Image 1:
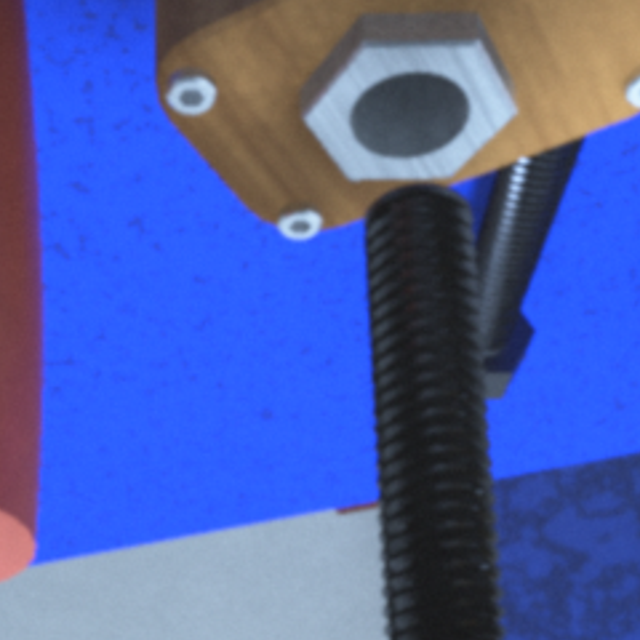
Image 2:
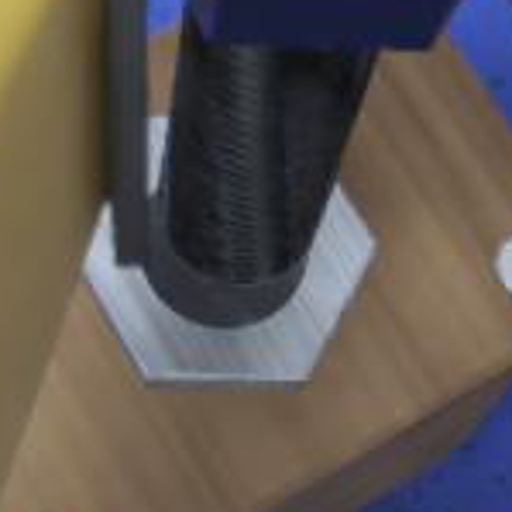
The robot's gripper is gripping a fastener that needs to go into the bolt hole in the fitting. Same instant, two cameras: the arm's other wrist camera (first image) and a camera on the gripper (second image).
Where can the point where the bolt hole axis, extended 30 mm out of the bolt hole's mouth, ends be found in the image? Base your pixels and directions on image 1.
[426, 355]

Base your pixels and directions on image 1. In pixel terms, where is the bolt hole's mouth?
[409, 116]

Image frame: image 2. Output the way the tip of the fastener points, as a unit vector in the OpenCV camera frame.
[0.04, 0.42, 0.91]

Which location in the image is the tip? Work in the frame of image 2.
[237, 209]

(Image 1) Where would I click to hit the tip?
[417, 216]

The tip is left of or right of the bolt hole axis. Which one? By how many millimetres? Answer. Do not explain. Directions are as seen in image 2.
0 mm

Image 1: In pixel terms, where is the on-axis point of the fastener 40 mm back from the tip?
[439, 564]

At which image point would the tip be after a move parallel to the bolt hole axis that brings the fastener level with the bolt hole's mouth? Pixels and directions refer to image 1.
[409, 109]

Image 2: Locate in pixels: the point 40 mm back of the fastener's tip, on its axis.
[284, 13]

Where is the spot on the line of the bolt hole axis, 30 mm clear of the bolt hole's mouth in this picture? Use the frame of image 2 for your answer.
[251, 128]

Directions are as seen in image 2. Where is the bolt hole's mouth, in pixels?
[223, 242]

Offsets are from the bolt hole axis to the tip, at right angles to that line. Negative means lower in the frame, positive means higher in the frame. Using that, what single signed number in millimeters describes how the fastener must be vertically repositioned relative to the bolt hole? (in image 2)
+1 mm

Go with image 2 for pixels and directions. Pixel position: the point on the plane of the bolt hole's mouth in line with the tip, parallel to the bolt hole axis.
[225, 256]

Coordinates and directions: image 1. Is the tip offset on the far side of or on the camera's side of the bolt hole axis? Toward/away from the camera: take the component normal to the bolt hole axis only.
camera's side

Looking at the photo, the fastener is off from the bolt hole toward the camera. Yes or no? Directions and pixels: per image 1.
Yes
